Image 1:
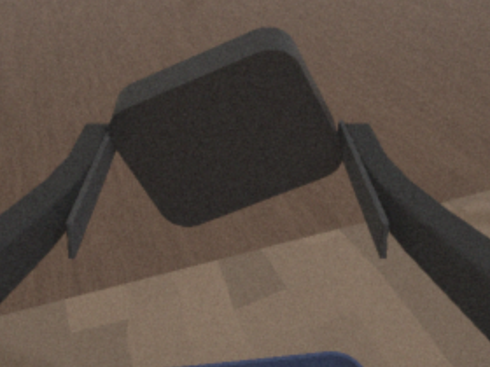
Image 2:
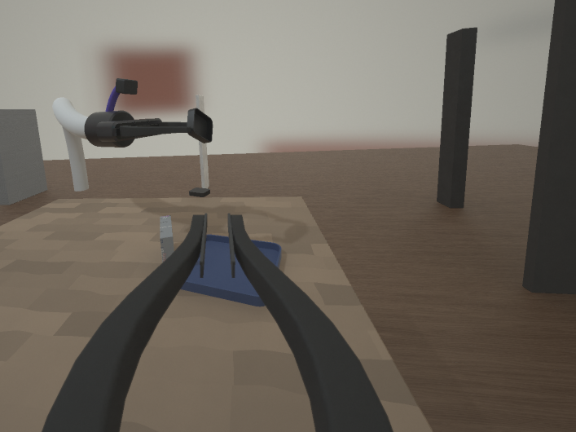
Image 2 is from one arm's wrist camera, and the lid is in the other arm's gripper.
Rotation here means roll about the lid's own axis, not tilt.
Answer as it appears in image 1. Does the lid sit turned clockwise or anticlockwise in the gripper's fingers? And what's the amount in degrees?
anticlockwise, 26°
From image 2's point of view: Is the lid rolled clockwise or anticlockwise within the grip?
clockwise
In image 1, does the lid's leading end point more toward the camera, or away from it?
away
